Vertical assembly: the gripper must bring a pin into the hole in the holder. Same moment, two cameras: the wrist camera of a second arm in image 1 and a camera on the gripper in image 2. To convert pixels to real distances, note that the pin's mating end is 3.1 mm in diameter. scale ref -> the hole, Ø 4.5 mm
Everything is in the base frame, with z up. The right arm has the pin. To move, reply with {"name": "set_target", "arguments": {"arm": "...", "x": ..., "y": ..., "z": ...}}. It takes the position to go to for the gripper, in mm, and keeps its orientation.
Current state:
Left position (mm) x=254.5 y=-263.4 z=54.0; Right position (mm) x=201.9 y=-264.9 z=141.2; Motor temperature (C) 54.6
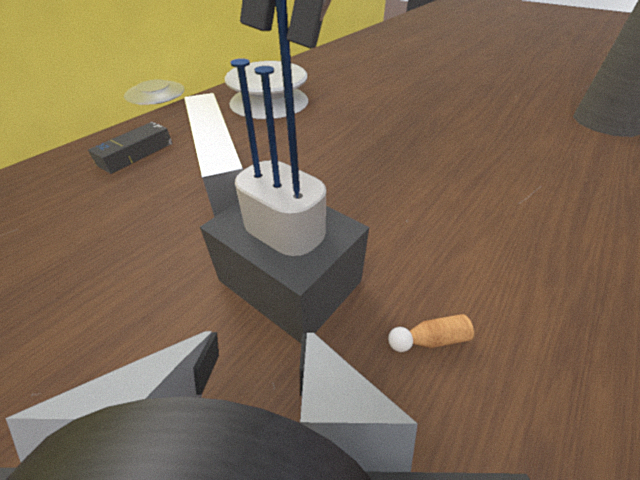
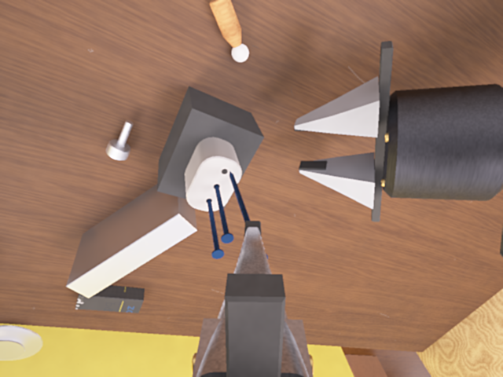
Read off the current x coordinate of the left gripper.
254.5 mm

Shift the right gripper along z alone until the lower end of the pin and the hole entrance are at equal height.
{"name": "set_target", "arguments": {"arm": "right", "x": 201.9, "y": -264.9, "z": 140.0}}
